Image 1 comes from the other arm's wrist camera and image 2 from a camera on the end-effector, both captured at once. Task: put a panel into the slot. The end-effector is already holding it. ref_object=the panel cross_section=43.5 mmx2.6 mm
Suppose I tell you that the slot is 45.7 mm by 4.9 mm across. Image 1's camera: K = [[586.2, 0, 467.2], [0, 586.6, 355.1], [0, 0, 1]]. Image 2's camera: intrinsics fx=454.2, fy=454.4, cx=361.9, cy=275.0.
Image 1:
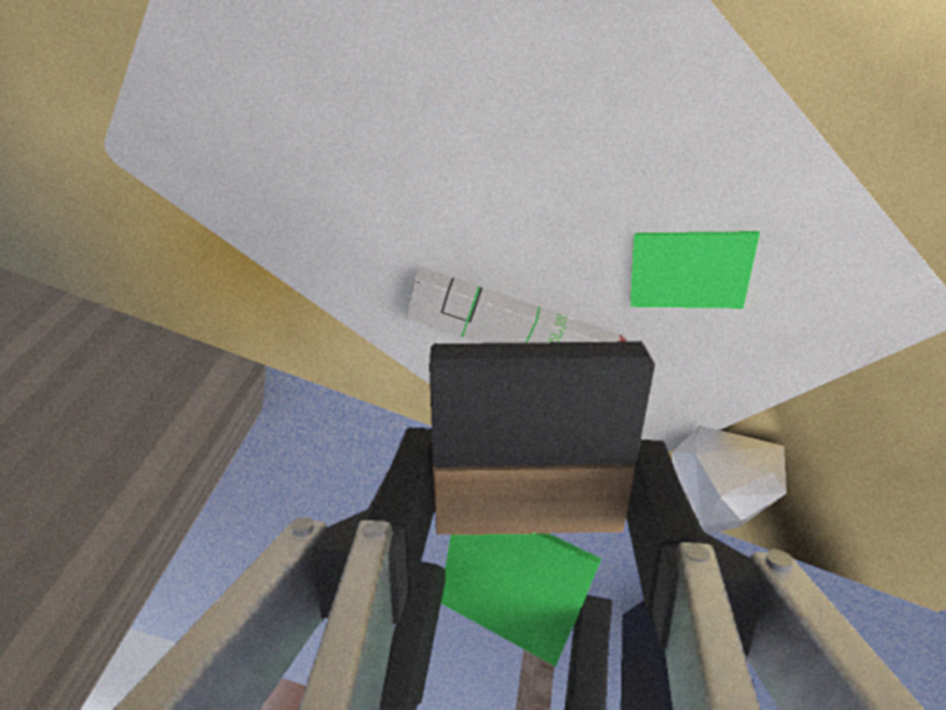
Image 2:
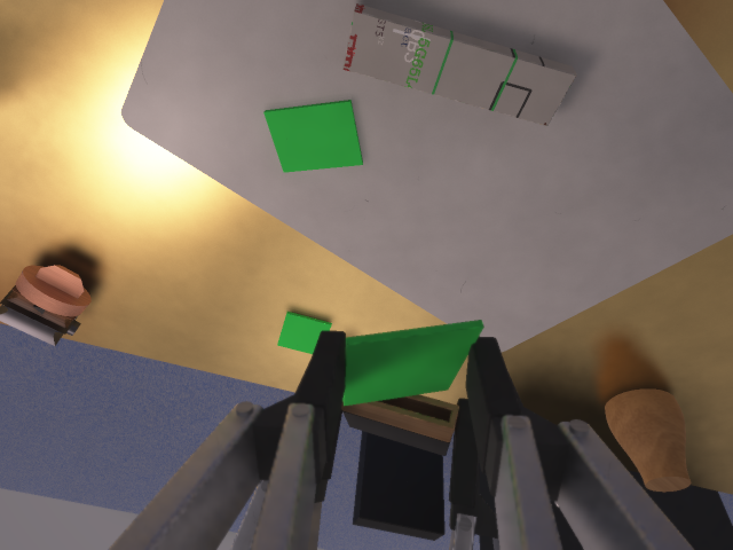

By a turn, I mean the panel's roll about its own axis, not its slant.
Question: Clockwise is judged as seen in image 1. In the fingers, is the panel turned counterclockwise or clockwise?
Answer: Clockwise
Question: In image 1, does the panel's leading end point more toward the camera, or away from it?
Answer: Toward
